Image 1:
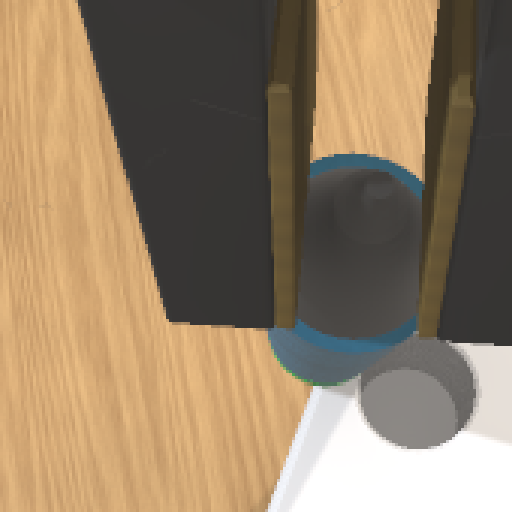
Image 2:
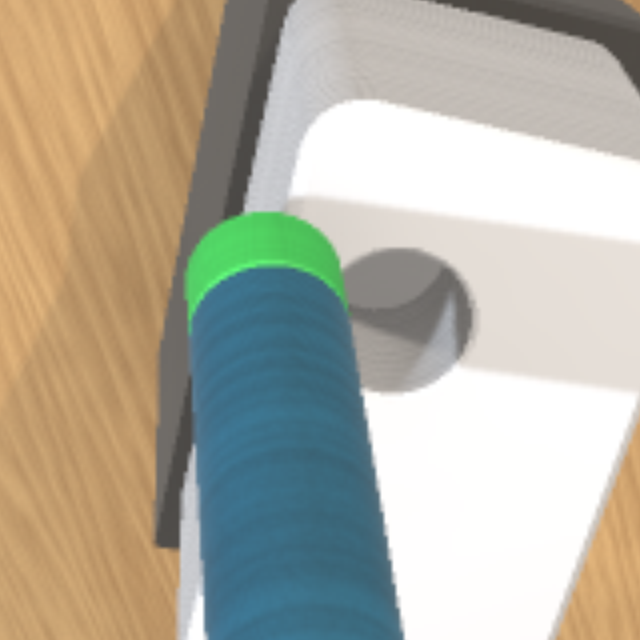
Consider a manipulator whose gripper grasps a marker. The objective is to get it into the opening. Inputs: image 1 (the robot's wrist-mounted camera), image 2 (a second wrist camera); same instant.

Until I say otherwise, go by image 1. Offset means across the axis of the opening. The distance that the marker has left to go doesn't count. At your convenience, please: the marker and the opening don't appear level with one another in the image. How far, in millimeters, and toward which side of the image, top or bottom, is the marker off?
Toward the top, 9 mm
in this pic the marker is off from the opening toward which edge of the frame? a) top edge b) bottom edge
a
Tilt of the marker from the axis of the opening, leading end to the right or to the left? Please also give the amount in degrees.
Left, 1 degree
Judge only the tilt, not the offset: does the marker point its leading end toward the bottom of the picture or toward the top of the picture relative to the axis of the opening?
Up
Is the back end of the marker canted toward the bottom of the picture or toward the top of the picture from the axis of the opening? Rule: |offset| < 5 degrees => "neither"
Down
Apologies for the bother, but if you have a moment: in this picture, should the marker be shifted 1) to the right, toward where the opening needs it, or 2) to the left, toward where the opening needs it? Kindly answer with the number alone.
1
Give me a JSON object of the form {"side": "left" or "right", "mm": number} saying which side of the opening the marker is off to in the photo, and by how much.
{"side": "left", "mm": 14}
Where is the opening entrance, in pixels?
(417, 390)
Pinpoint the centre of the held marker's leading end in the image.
(325, 329)
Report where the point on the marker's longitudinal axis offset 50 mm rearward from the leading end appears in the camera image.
(338, 294)
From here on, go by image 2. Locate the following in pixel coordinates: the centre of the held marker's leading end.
(263, 276)
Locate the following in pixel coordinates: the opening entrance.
(395, 326)
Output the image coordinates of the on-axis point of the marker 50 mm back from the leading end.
(298, 582)
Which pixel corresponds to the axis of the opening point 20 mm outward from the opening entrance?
(412, 406)
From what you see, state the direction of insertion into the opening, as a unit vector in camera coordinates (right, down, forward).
[-0.07, -0.58, 0.81]
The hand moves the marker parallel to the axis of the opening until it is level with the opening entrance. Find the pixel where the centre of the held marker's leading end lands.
(263, 268)
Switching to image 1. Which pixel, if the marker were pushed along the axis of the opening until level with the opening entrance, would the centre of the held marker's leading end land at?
(324, 333)
